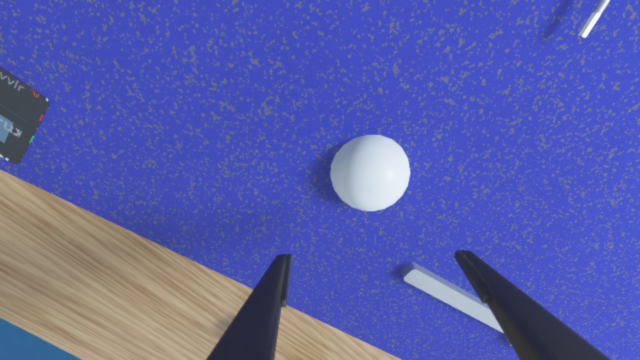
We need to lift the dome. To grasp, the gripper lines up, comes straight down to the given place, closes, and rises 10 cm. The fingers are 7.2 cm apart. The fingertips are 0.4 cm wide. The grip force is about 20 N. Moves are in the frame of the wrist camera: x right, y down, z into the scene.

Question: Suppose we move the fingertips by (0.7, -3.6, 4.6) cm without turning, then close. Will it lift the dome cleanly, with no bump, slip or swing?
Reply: Yes.

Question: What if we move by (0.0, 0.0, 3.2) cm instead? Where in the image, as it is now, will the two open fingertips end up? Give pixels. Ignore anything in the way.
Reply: (297, 241) and (426, 238)

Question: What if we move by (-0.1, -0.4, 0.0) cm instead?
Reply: (288, 248) and (451, 244)

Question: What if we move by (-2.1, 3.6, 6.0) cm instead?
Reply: (269, 285) and (379, 283)

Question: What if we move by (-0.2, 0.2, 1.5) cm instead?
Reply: (290, 253) and (435, 249)

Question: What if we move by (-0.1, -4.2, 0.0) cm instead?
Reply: (289, 161) and (451, 157)

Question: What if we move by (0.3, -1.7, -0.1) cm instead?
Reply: (297, 219) and (461, 215)

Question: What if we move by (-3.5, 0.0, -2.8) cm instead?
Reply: (183, 277) and (391, 273)

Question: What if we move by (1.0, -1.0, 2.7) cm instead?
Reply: (314, 224) and (448, 221)
